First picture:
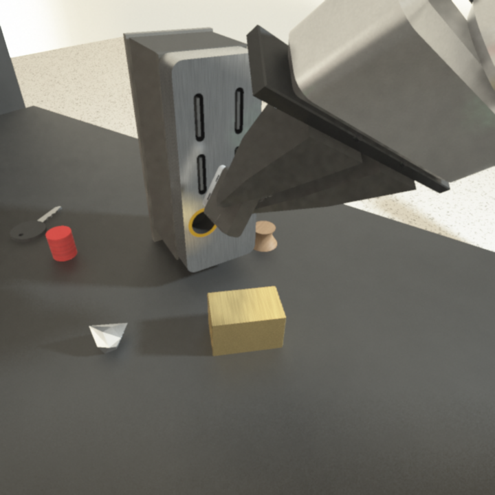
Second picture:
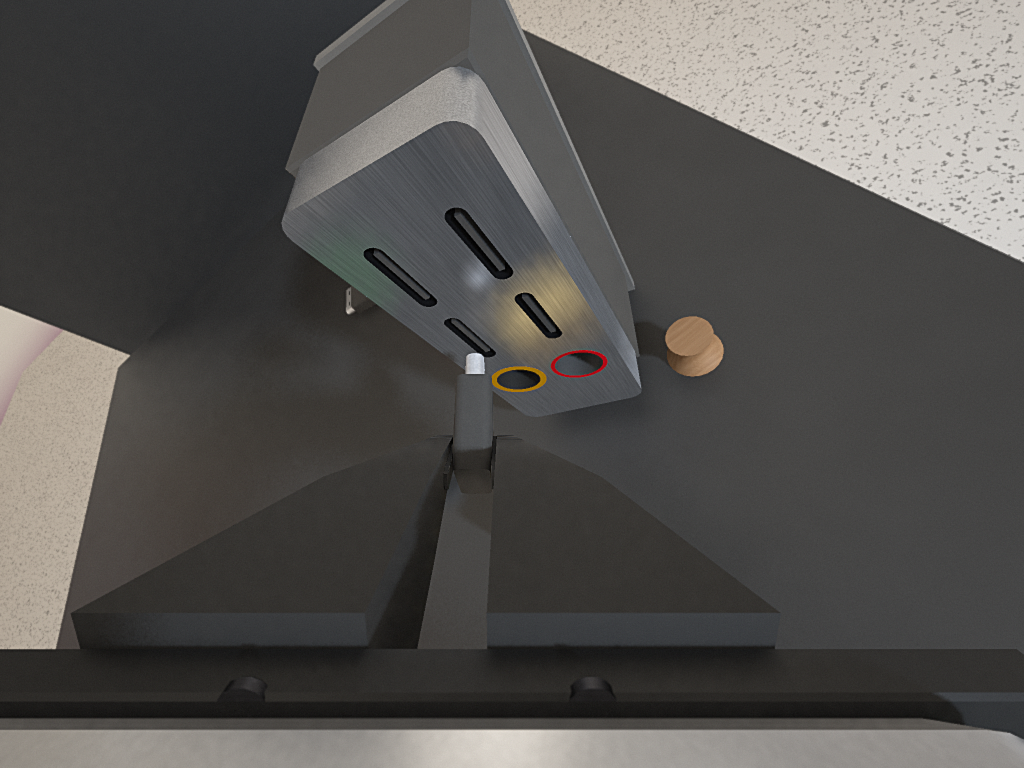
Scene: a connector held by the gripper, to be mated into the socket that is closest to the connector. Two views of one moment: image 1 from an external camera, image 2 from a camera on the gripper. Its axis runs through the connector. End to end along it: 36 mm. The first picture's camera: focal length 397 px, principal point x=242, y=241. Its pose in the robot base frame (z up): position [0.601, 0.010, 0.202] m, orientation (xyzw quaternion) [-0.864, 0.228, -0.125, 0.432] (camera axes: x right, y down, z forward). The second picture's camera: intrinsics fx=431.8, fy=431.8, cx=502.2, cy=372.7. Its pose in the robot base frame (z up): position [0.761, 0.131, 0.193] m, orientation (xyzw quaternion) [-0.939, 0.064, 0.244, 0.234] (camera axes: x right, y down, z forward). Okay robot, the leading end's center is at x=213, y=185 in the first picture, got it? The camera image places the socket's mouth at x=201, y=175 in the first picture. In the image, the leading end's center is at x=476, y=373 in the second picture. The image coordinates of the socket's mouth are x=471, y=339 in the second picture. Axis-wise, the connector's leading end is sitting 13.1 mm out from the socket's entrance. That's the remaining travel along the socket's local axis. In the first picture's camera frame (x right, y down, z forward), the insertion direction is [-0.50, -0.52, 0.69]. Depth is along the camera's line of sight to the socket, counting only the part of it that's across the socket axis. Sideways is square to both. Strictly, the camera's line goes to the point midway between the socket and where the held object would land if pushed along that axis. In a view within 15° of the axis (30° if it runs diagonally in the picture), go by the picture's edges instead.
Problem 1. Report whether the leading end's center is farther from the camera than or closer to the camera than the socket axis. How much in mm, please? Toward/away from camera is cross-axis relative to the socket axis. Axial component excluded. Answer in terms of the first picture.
Farther, 2 mm
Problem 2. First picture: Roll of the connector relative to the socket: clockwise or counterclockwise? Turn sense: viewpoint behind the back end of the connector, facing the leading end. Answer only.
Clockwise
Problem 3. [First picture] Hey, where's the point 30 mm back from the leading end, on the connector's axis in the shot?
x=239, y=209
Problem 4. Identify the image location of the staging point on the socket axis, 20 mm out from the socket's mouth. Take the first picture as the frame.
x=216, y=189
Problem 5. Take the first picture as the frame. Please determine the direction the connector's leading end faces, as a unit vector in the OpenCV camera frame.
[-0.50, -0.52, 0.69]
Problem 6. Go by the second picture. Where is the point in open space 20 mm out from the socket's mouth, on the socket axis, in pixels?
x=469, y=392
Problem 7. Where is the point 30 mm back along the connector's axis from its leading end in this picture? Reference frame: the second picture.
x=474, y=463
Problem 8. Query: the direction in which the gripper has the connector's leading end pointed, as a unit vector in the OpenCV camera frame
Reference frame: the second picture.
[-0.01, -0.88, 0.47]
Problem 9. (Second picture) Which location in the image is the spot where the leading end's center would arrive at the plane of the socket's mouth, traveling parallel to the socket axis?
x=477, y=339
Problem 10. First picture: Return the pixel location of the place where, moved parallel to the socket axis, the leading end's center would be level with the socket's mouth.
x=204, y=176
